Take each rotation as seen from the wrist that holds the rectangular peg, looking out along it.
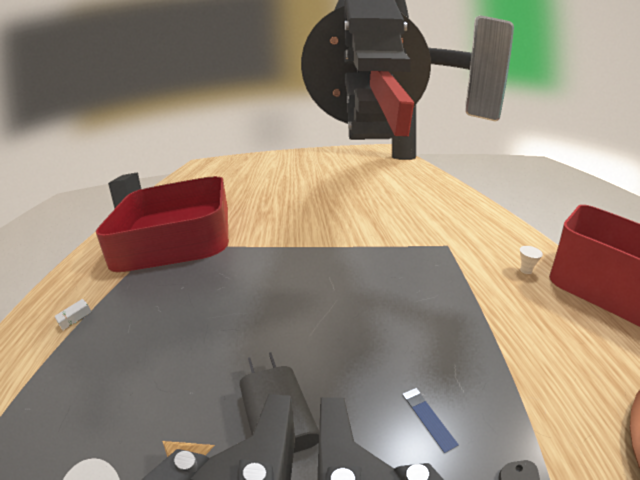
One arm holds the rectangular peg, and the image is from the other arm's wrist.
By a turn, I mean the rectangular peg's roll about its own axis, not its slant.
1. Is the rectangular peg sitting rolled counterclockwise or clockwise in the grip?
Counterclockwise
